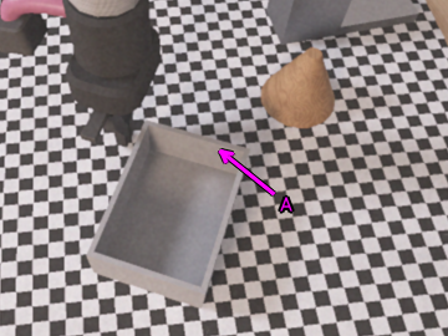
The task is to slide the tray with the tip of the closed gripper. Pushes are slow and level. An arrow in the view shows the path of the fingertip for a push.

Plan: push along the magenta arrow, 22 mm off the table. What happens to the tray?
It slides, and turns counterclockwise by about 20° (seen from above).
